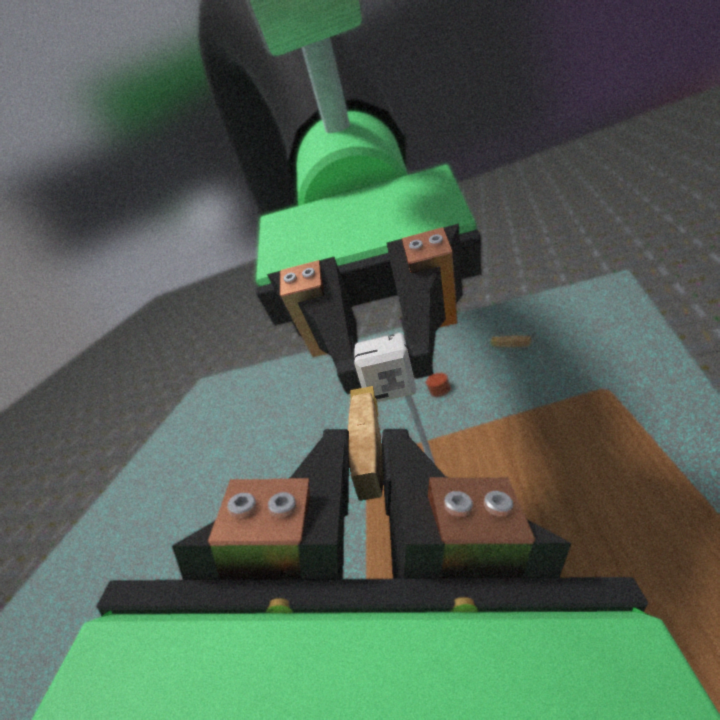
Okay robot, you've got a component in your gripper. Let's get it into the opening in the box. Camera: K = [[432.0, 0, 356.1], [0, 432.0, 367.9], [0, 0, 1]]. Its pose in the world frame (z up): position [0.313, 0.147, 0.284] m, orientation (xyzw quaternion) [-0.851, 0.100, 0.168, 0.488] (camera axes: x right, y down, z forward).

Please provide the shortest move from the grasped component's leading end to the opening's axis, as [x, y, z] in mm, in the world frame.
[11.0, 0.0, 0.3]

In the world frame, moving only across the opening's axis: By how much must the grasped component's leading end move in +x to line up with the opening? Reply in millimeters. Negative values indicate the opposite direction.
11.0

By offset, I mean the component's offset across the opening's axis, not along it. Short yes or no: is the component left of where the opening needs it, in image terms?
Yes

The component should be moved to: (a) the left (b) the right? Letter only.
b
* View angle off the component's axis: 33°
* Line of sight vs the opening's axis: 31°

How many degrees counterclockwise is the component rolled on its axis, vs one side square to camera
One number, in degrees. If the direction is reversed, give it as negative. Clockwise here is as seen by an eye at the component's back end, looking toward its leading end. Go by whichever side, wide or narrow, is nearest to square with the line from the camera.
11
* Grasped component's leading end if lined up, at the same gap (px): (392, 386)
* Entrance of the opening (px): (391, 380)
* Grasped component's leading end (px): (364, 396)

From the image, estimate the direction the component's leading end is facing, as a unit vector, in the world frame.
[0.00, 1.00, -0.01]
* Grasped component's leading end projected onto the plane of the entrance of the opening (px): (363, 390)
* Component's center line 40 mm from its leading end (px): (366, 474)

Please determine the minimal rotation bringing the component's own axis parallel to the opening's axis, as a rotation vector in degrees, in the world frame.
[0, 0, 0]
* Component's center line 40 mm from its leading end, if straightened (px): (366, 474)

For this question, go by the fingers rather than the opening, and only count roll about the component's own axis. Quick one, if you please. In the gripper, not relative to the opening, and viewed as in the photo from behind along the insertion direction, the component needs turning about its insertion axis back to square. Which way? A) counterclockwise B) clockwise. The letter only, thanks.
B

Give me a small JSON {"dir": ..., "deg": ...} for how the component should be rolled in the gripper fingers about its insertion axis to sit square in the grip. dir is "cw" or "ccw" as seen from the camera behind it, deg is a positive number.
{"dir": "cw", "deg": 13}
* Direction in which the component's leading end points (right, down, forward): [0.00, -0.49, 0.87]

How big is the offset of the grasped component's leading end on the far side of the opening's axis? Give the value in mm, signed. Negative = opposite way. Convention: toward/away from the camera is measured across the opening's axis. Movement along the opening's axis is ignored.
3.5

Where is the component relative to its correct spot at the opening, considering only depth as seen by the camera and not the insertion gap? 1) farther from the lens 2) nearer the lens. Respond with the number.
1
